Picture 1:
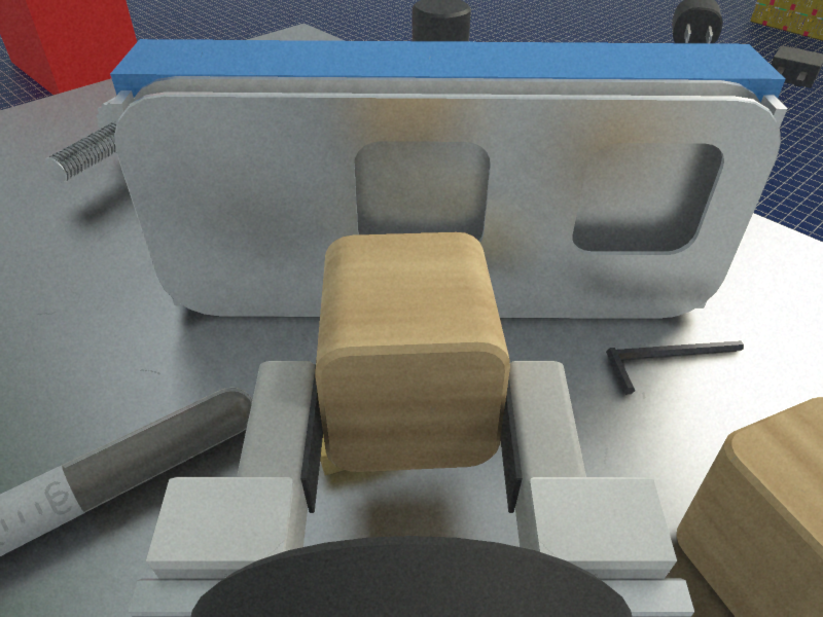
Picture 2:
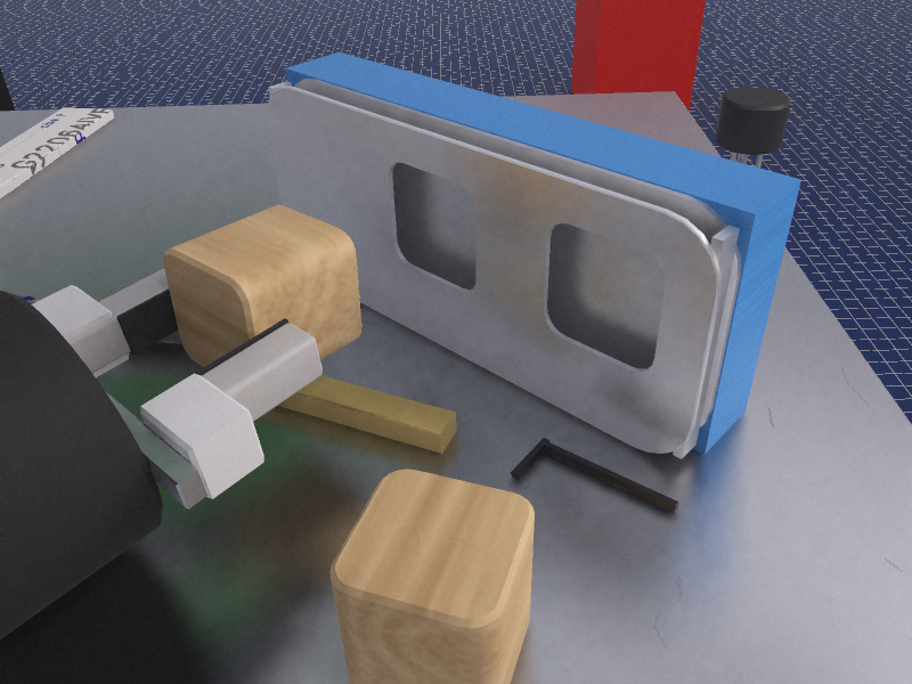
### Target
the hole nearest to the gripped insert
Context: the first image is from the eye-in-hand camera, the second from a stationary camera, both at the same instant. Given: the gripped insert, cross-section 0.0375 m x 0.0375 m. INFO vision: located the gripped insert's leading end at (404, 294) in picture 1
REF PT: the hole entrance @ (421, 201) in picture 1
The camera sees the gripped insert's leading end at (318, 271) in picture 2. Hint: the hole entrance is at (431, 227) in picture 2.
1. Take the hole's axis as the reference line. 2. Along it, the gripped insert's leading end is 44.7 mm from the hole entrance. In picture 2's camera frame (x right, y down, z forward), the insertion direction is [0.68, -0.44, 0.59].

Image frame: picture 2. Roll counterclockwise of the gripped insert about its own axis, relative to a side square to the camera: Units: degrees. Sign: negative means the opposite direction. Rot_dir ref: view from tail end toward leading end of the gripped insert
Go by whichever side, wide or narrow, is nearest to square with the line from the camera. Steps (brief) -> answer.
Across its leading end, its midline runs from (312, 218) to (323, 320)
Square to the camera, that would run from (291, 219) to (344, 322)
So it's rolled about 35° clockwise
=> -35
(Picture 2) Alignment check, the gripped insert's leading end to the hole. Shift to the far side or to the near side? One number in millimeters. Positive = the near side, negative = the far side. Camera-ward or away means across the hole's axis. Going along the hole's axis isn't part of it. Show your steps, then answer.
Picture 2: leading end at (318, 271), hole at (431, 227)
Picture 1: leading end at (404, 294), hole at (421, 201)
Let g be the gap along the axis, d the offset away from picture 2's camera, and s the offset downward in picture 2
s ≈ -4.0 mm
In picture 2 it looks 36.8 mm out along the axis: 0.78 g + 0.62 d + 0.01 s = 36.8
In picture 1 it looks -4.7 mm across the axis (right is positive): -0.83 d + 0.55 s = -4.7
Solving: g = 44.8 mm, d = 3.0 mm
=> 3.0
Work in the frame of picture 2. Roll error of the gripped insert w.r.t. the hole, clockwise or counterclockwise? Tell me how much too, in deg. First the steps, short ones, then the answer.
Across its leading end, its midline runs from (312, 218) to (323, 320)
Matched to the hole, that would run from (313, 218) to (323, 320)
So it's rolled about 0°
=> 0°
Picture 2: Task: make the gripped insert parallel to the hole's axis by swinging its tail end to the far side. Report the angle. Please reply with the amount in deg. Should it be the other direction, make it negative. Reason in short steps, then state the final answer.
Leading end at (318, 271)
30 mm back along its center line: (238, 310)
If it were straight, that would be at (236, 312)
The difference has a component of 2.9 px to the near side
At about 1.47 px/mm, that's 2.9 / 1.47 = 2.0 mm
Its tail end leans asin(2.0 / 30) = 4° that way, so its leading end points to the far side
=> 4
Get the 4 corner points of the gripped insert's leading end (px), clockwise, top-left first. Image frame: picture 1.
(328, 237), (479, 232), (470, 343), (339, 348)
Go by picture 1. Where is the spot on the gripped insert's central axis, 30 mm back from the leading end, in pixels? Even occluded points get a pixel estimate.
(411, 381)
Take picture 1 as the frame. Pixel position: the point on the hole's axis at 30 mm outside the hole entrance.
(422, 262)
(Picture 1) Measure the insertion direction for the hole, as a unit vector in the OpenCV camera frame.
[0.00, -0.67, 0.74]
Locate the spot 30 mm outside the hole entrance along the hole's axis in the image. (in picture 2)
(365, 262)
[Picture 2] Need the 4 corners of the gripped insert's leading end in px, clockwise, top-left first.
(273, 202), (354, 235), (362, 339), (287, 302)
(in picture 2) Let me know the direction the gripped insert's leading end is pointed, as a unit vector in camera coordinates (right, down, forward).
[0.64, -0.43, 0.64]
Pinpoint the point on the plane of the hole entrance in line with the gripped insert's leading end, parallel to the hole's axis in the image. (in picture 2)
(421, 219)
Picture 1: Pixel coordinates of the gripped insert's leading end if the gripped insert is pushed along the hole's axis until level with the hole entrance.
(405, 197)
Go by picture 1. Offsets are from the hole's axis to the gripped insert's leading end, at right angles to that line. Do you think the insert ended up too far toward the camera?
Yes
